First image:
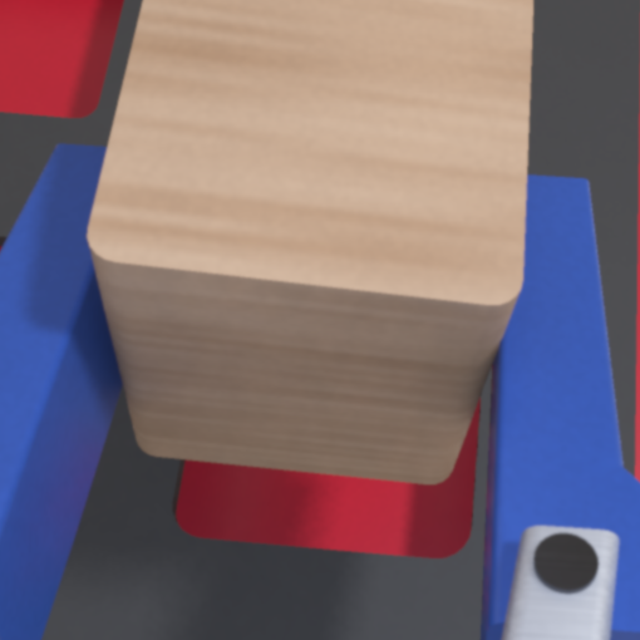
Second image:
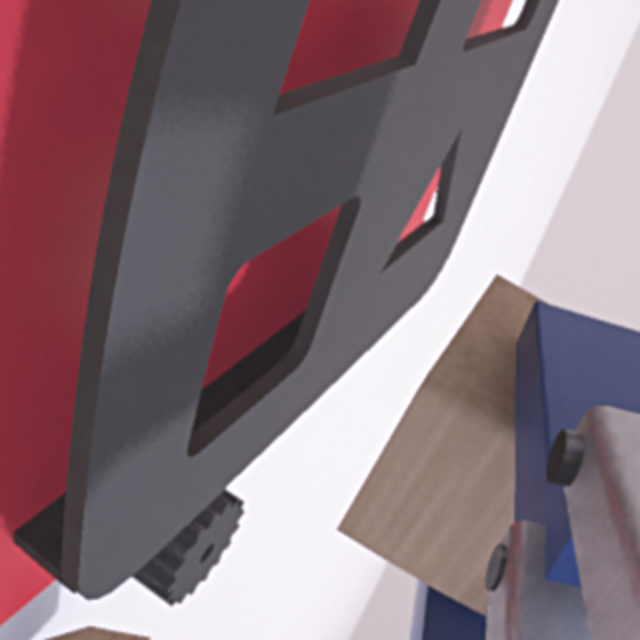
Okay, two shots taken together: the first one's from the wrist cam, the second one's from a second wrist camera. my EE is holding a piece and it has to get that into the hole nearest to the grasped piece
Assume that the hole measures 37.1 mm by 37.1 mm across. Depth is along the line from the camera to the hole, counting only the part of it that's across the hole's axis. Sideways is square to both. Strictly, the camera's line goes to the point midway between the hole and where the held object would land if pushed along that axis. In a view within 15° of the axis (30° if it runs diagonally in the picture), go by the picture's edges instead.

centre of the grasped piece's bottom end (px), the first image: (312, 327)
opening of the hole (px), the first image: (336, 404)
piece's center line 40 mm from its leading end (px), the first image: (327, 118)
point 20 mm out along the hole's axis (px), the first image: (329, 344)
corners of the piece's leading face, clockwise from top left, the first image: (185, 182), (469, 217), (452, 487), (131, 453)
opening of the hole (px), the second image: (275, 324)
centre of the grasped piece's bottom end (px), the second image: (418, 400)
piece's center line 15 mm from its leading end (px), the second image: (508, 452)
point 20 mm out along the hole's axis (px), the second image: (387, 392)
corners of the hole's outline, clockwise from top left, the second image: (232, 271), (366, 189), (306, 360), (183, 466)
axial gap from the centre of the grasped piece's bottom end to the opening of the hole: 24.5 mm
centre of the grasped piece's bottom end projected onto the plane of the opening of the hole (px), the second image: (278, 316)
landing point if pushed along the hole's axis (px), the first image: (323, 403)
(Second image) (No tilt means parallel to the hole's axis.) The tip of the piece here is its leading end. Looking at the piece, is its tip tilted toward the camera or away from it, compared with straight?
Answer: toward
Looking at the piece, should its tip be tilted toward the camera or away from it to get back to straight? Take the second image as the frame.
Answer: away
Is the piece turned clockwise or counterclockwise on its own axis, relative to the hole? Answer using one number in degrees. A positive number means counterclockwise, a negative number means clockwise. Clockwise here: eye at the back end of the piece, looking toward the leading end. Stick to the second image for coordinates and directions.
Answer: 1
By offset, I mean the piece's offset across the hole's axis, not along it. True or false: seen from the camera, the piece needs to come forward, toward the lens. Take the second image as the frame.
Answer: False
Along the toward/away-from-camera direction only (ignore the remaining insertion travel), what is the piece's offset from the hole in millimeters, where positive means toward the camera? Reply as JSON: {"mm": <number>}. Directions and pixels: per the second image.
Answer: {"mm": 1.0}
